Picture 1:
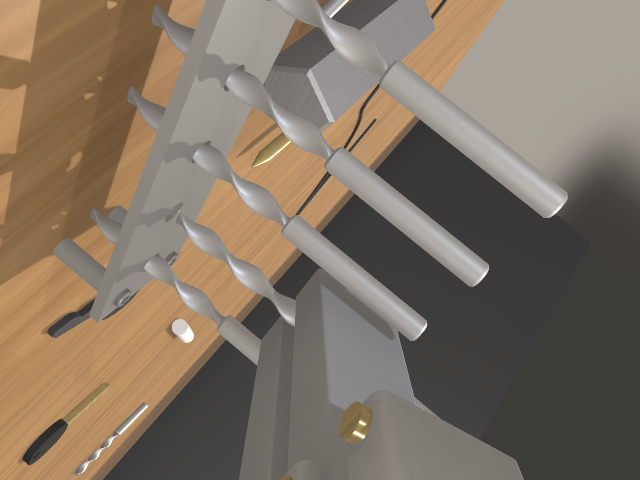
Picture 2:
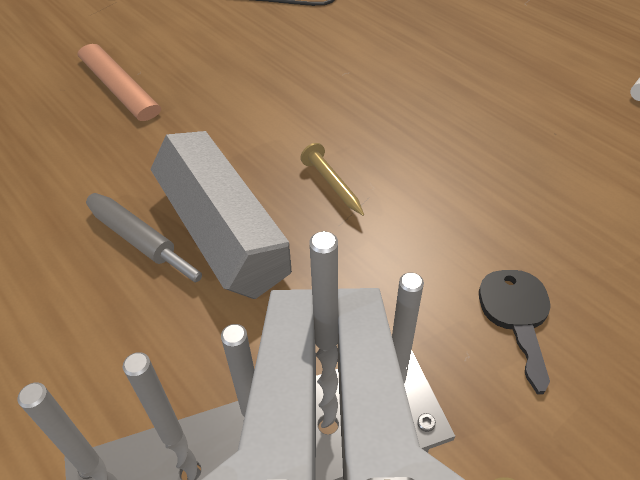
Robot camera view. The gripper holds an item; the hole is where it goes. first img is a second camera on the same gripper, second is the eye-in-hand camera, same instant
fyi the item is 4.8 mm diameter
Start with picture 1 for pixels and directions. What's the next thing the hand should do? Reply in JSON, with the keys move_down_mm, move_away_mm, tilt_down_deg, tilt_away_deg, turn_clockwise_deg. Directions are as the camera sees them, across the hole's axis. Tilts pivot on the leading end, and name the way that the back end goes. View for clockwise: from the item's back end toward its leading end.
{"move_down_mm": -0.1, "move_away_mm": -0.1, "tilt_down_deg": 0, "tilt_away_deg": 0, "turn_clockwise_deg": 0}
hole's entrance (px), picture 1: [174, 212]
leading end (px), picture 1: [179, 217]
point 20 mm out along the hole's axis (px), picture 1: [246, 273]
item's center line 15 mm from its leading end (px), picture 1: [234, 262]
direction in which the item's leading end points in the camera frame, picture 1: [-0.77, -0.63, 0.06]
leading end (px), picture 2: [328, 421]
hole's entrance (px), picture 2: [328, 424]
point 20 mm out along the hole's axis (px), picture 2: [327, 388]
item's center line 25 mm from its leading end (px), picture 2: [327, 374]
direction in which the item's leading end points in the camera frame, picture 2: [0.02, 0.65, 0.76]
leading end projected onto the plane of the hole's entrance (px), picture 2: [328, 424]
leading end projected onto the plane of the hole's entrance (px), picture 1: [173, 213]
